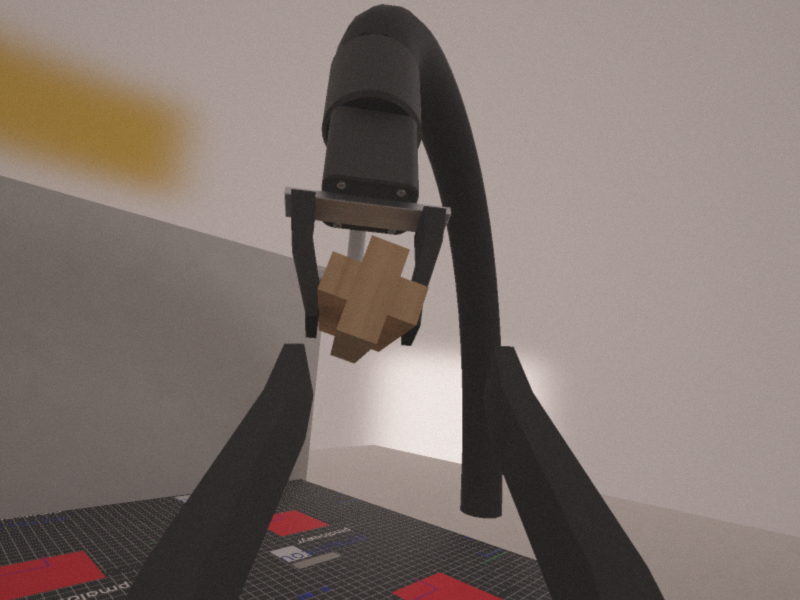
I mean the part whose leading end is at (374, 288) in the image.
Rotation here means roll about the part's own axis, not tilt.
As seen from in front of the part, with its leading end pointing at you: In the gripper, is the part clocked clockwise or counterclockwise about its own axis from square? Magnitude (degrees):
clockwise, 15°
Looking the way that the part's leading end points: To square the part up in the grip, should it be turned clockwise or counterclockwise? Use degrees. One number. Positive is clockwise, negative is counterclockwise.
15
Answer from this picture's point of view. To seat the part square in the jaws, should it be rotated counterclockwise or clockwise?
counterclockwise
